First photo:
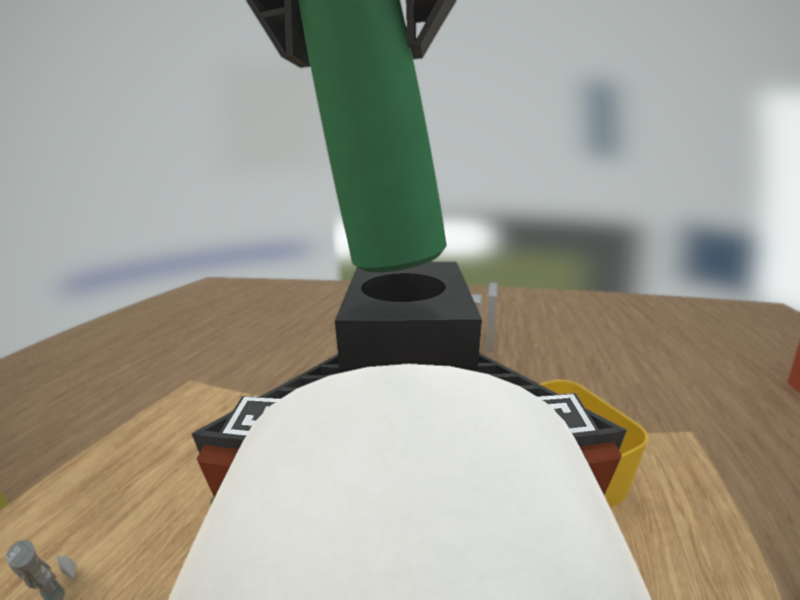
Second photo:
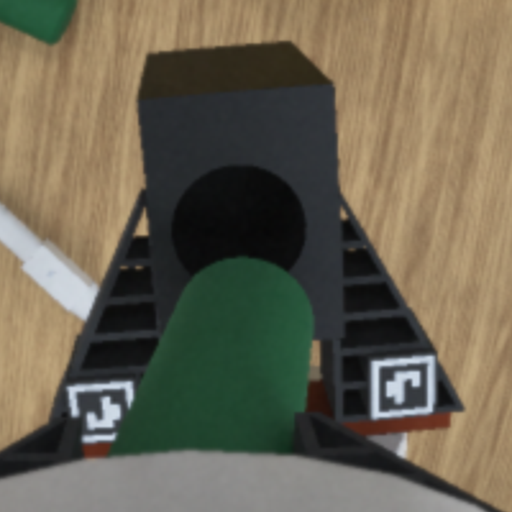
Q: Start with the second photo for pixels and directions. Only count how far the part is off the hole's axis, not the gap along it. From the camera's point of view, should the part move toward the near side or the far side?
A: Toward the near side.
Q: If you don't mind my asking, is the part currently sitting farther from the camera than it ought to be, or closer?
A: farther
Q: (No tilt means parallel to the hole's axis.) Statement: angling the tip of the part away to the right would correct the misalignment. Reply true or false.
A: false
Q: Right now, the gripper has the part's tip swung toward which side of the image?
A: Right
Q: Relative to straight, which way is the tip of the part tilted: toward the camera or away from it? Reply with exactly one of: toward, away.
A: away
